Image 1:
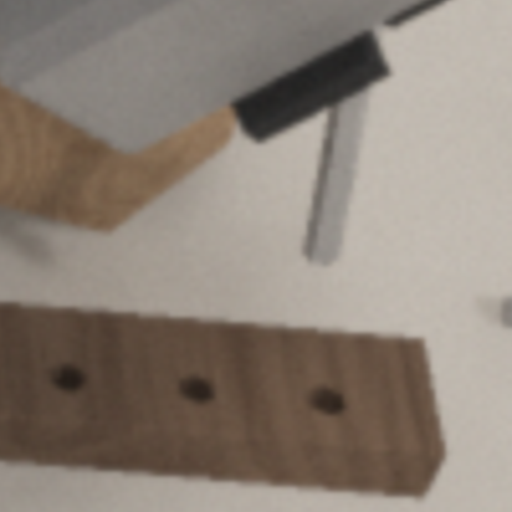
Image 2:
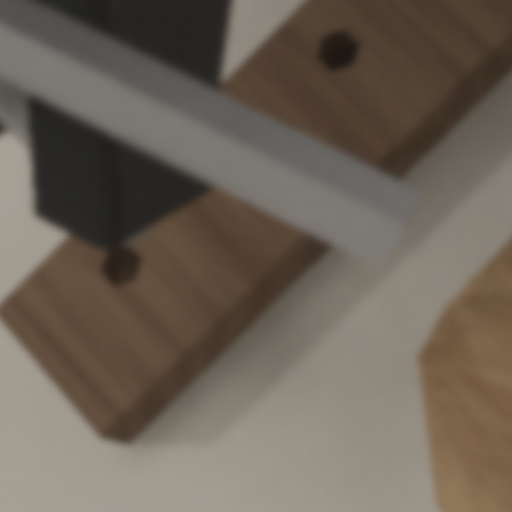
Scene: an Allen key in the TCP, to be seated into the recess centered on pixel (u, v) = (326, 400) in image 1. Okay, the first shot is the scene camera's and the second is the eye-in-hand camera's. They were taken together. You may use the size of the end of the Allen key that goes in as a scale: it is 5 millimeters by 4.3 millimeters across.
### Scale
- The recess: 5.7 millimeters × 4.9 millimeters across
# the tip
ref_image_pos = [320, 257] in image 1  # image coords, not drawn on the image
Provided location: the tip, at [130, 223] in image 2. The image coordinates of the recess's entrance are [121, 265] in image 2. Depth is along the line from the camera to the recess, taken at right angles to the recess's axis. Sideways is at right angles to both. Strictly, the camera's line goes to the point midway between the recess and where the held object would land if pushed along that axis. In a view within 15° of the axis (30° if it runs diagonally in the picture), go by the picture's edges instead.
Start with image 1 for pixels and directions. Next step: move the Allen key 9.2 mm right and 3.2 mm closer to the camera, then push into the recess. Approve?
No. Tilt the Allen key's tail end 11° right and 8° closer to the camera, pivoting on its tip. Roll it 19° clockwise, as seen from its tail end. Then make that move, and push it straight in.
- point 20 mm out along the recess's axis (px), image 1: [369, 311]
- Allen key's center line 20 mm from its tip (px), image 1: [342, 141]
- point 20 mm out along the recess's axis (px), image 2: [58, 232]
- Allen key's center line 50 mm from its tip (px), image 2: [46, 123]
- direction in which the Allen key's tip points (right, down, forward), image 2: [0.09, 0.16, 0.98]
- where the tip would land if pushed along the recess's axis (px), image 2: [196, 263]
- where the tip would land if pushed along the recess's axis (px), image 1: [272, 360]
